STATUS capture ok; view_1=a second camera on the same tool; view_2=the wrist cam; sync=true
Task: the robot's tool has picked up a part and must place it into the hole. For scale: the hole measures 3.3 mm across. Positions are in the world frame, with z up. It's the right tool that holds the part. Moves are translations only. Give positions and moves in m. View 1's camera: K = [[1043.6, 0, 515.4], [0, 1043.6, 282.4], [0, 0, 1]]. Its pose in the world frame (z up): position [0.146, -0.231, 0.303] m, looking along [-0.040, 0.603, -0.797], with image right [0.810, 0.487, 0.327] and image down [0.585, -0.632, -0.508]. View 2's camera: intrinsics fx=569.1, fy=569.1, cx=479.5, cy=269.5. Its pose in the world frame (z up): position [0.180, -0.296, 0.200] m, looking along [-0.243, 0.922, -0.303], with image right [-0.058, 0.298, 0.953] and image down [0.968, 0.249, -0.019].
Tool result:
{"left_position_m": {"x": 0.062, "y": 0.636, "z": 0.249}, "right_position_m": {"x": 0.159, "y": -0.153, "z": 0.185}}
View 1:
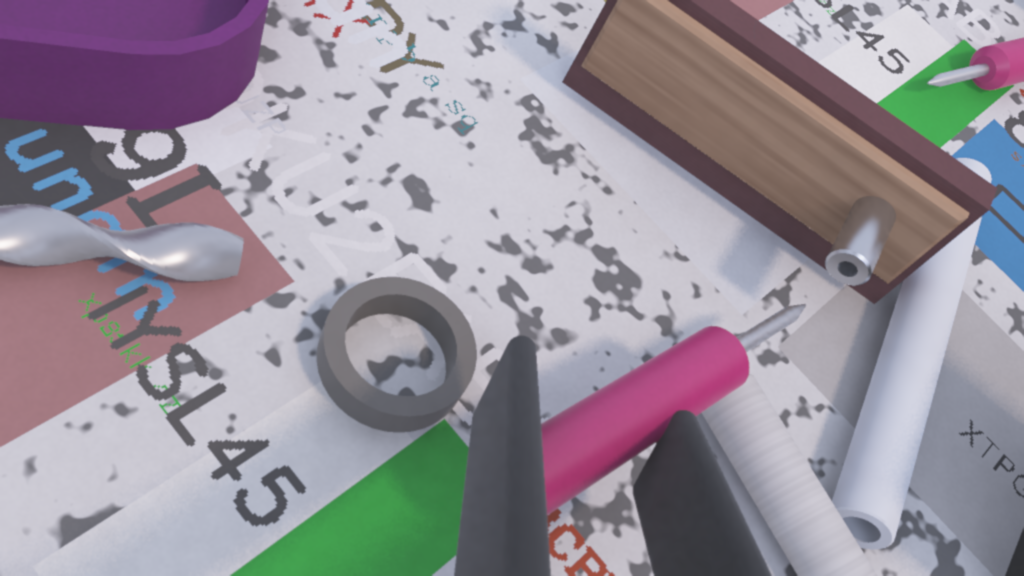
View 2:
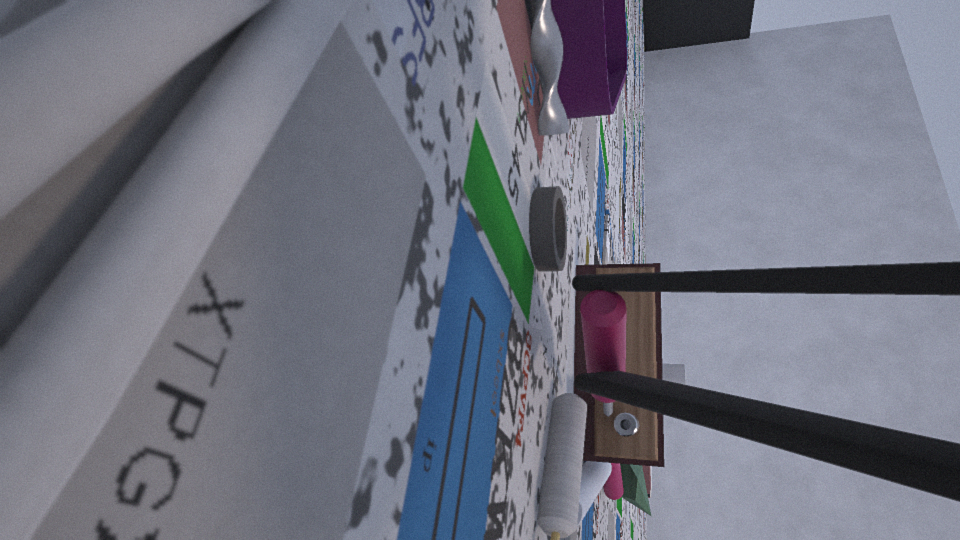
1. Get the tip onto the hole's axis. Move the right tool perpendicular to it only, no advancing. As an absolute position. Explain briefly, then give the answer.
Now at {"x": 0.159, "y": -0.153, "z": 0.185}
Move by {"x": 0.002, "y": 0.000, "z": 0.005}
x: 0.159 + 0.002 = 0.161
y: -0.153 + 0.000 = -0.153
z: 0.185 + 0.005 = 0.190
Answer: {"x": 0.161, "y": -0.153, "z": 0.190}
